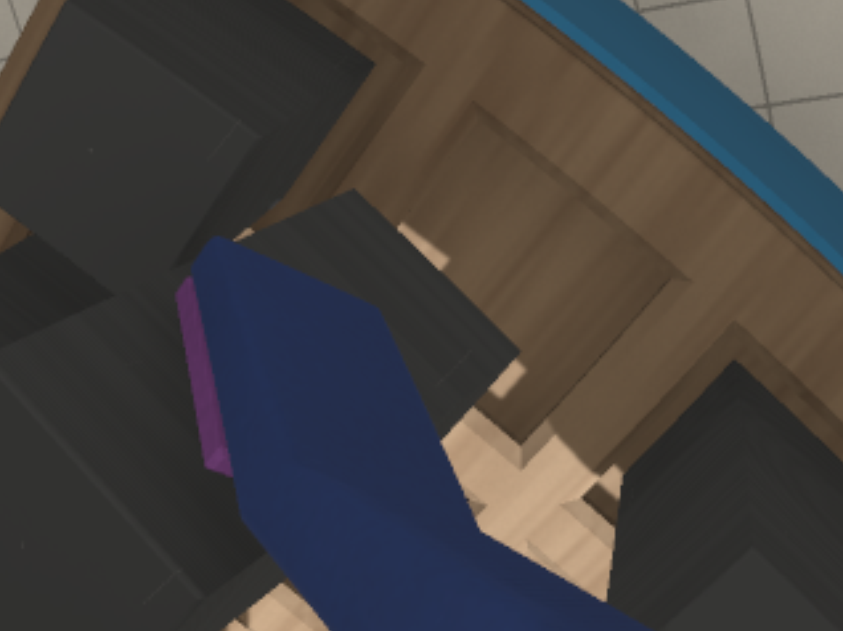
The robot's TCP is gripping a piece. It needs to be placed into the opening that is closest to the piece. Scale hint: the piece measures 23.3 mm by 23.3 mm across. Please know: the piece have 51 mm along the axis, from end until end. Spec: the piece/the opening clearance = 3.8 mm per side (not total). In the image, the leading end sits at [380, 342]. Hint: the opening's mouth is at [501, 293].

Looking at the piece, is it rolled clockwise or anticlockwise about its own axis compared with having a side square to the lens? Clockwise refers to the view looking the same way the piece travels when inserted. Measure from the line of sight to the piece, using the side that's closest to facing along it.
anticlockwise
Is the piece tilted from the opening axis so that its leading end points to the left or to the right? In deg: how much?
15° right
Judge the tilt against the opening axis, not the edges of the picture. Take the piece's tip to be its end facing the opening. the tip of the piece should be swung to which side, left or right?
left
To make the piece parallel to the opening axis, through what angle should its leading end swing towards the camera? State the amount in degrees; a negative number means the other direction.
-9
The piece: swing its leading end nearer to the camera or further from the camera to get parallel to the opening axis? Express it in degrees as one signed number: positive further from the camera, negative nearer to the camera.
9
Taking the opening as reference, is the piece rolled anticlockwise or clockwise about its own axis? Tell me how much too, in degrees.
0°
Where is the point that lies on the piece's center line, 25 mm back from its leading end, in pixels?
[240, 432]
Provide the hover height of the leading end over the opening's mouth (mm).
32
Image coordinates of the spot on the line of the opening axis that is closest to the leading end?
[463, 387]
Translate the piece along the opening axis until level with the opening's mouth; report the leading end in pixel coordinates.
[433, 257]
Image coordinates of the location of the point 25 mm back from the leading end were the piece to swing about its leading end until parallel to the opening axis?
[317, 441]
